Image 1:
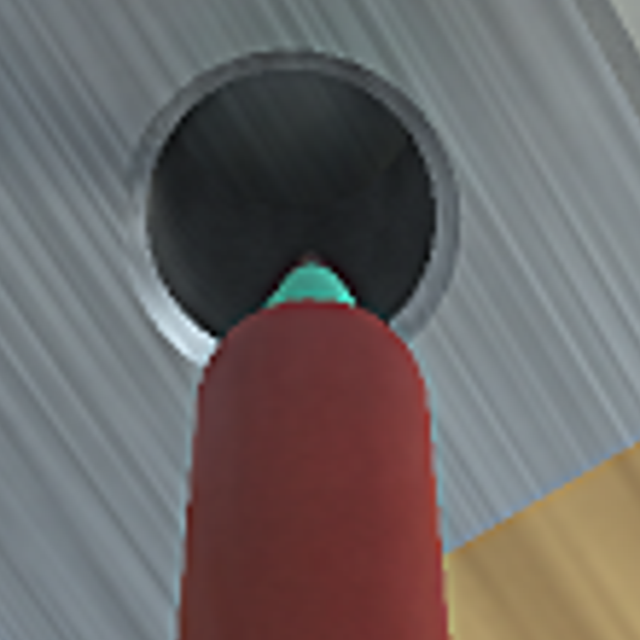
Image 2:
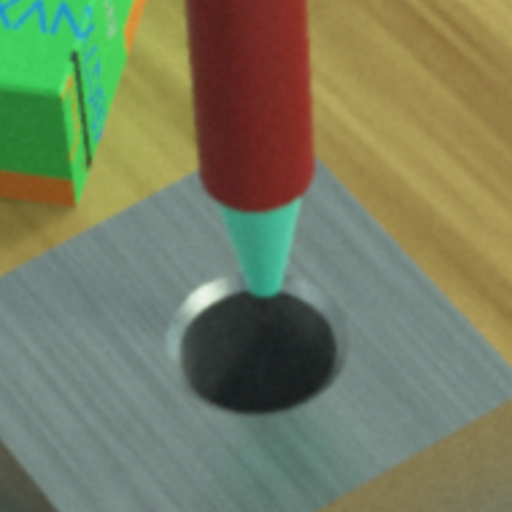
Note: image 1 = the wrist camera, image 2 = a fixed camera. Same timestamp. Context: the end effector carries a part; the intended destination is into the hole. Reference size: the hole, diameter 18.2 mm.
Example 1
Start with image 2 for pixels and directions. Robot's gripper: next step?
It's lined up and straight, so slide it straight in.
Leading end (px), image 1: (311, 263)
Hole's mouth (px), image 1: (290, 225)
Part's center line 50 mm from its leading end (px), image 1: (313, 580)
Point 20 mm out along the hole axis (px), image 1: (287, 327)
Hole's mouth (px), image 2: (257, 342)
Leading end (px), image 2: (266, 320)
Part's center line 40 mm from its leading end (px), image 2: (251, 86)
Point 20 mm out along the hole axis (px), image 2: (248, 231)
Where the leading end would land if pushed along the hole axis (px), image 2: (268, 347)
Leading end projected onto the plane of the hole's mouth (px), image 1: (312, 238)
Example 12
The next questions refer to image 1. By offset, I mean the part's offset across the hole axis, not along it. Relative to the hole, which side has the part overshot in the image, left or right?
Right
